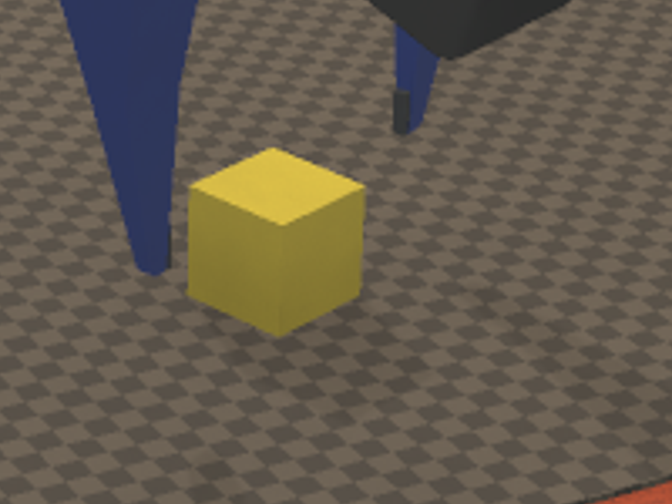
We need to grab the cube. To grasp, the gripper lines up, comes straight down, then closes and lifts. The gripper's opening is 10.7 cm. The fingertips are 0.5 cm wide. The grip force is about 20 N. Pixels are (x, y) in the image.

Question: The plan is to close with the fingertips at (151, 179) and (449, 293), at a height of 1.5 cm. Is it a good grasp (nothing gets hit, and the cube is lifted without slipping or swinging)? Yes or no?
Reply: Yes
